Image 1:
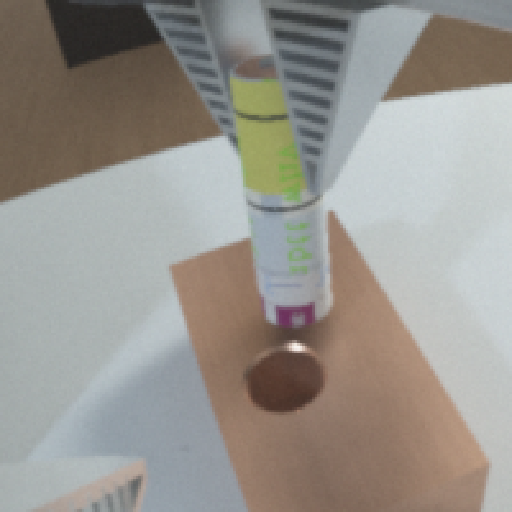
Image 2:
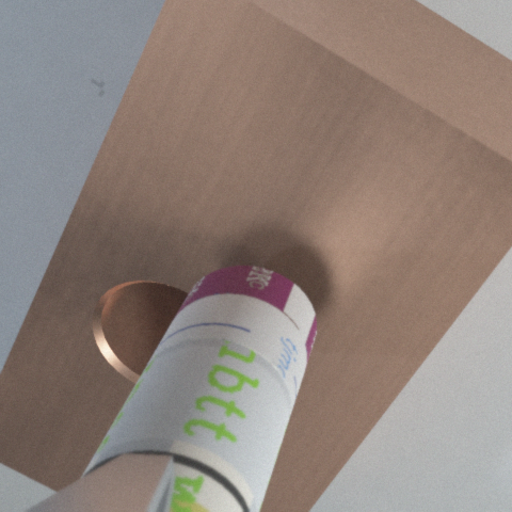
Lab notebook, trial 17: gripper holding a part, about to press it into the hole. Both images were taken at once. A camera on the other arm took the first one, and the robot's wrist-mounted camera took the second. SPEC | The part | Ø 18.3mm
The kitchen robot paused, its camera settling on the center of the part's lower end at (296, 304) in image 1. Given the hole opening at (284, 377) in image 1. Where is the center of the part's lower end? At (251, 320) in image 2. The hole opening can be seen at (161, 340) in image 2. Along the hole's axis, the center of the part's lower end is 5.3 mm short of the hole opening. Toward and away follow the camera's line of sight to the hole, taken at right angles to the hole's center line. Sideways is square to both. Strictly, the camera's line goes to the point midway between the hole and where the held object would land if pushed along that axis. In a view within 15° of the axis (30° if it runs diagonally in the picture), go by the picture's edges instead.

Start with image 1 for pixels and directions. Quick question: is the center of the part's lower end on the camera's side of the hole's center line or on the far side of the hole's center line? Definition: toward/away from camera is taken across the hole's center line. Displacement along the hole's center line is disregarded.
far side
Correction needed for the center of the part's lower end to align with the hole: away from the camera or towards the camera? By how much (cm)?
towards, 1.86 cm
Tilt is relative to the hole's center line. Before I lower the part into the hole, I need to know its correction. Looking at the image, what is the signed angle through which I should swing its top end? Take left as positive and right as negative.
4.4°
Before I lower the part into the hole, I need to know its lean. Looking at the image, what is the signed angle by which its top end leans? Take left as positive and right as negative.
-4.4°
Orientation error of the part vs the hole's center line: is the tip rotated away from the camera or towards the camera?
towards
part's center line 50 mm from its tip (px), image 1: (279, 129)
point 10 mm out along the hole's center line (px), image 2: (126, 385)
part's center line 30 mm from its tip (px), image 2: (176, 487)
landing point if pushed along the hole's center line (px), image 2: (265, 297)
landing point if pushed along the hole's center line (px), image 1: (299, 318)
